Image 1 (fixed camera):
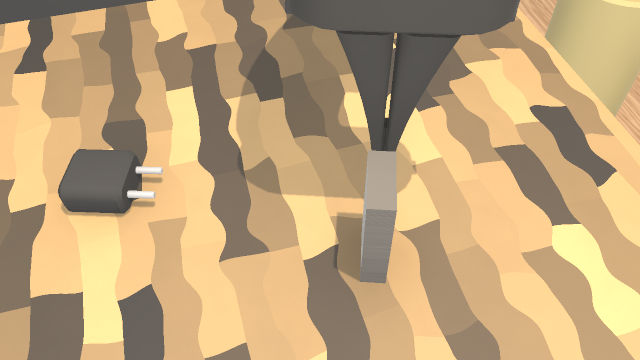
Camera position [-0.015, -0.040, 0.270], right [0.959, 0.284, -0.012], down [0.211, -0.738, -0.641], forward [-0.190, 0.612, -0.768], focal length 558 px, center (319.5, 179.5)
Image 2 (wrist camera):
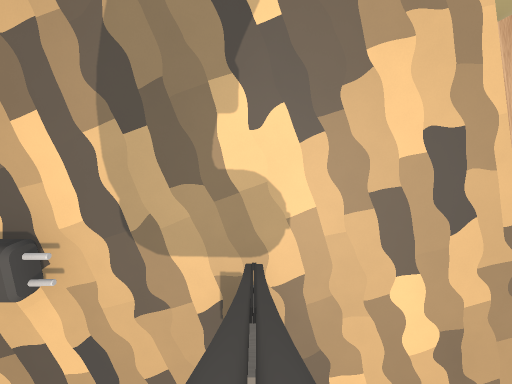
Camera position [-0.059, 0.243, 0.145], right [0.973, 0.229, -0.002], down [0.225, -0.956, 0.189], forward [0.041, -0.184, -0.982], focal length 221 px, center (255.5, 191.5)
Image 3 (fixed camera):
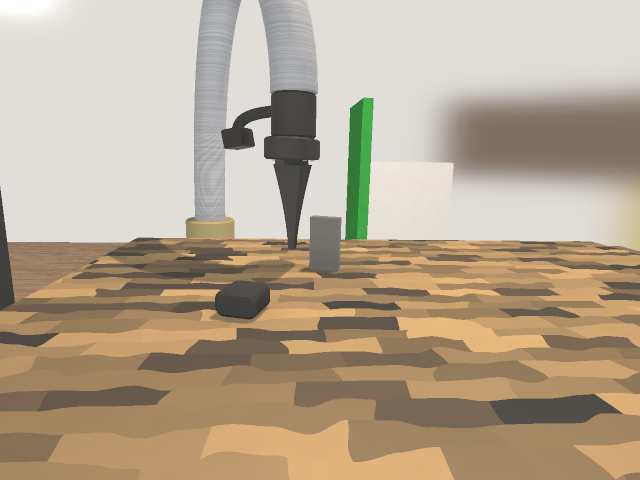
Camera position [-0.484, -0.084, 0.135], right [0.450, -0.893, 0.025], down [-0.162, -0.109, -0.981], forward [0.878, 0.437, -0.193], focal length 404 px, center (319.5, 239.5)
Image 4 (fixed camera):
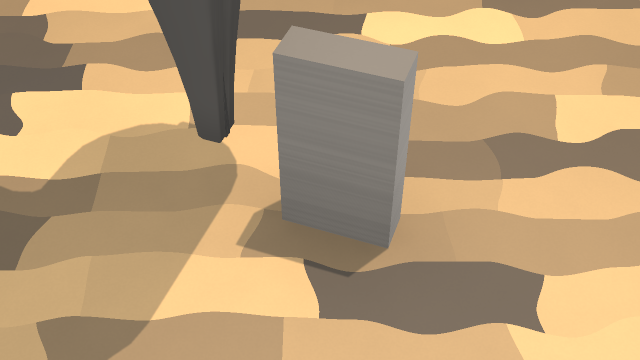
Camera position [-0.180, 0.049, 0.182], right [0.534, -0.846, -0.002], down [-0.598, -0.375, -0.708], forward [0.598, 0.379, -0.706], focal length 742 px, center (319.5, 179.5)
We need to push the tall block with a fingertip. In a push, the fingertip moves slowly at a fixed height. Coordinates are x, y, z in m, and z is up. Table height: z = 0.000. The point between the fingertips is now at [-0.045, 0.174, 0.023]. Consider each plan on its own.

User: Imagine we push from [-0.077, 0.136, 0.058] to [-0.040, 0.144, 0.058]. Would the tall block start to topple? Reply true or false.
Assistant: true

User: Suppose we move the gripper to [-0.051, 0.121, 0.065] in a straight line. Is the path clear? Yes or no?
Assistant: No

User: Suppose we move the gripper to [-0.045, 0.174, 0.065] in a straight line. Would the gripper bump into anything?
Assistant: No.

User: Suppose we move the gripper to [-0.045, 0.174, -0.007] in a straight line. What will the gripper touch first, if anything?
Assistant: The table
